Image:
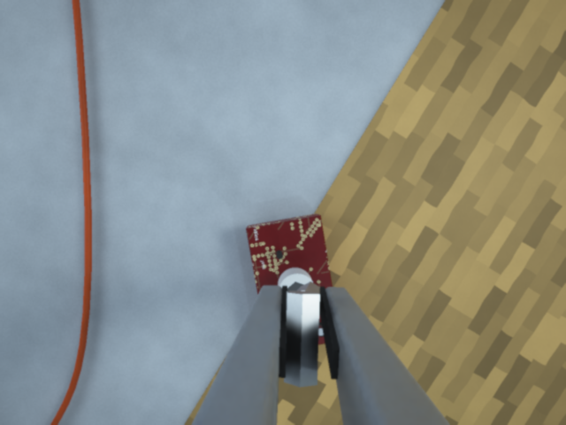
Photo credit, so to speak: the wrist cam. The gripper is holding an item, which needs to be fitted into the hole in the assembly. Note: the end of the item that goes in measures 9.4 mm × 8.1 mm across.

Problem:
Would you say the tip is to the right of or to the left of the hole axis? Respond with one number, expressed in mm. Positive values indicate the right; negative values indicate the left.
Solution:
+5.1
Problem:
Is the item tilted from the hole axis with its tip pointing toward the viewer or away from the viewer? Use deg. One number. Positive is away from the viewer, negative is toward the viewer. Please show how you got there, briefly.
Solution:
Tip at [310, 293]
50 mm back along its center line: [302, 312]
If it were straight, that would be at [335, 353]
The difference has a component of 46.4 px toward the viewer
At about 3.9 px/mm, that's 46.4 / 3.9 = 11.9 mm
Its back end leans asin(11.9 / 50) = 14° that way, so its tip points away from the viewer
=> +14
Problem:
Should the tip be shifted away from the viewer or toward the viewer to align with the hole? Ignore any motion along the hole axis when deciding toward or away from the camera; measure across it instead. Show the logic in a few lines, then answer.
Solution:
Tip at [310, 293], hole at [297, 292]
Gap along the axis ≈ 17.7 mm
Pushed straight in, it lands at [305, 281]
Its miss has a component of 7.3 px toward the viewer
Scale that way ≈ 2.18 px/mm
Offset = 7.3 / 2.18 = 3.3 mm
=> Away
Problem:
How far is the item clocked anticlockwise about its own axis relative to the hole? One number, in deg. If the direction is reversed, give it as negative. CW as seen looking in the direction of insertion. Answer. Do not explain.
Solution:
-12
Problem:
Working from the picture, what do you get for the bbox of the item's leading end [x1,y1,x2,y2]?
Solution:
[301, 283, 319, 303]
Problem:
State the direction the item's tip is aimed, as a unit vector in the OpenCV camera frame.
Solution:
[0.12, 0.14, 0.98]
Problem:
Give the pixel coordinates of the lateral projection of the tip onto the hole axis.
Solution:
[301, 305]
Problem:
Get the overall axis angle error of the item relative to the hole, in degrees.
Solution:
15 degrees
